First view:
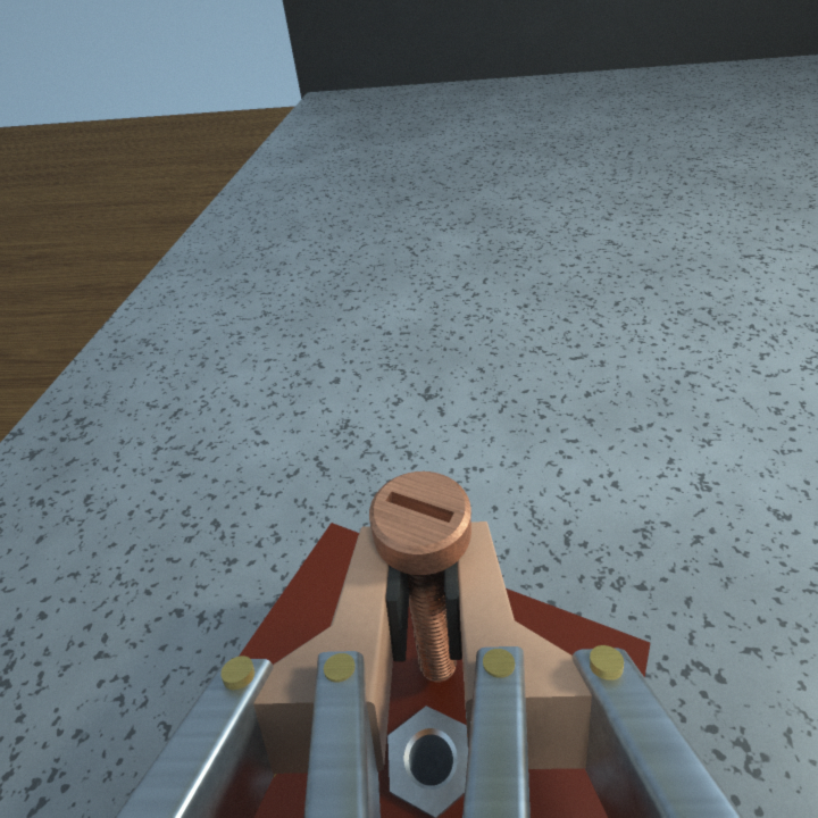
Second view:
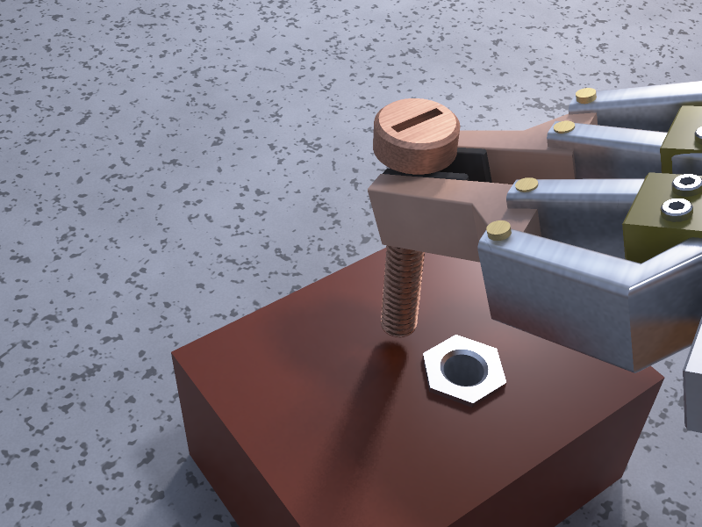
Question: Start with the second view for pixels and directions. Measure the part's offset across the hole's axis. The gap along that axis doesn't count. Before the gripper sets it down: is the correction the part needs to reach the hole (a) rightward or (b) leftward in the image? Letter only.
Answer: a

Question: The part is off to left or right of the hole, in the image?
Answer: Left

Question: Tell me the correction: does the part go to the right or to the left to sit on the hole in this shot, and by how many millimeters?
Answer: To the right, 19 millimeters

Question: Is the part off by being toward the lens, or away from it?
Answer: Away from the lens, 9 mm.

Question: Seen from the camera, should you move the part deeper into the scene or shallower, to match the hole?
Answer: Shallower

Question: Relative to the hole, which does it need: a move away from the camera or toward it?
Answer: toward
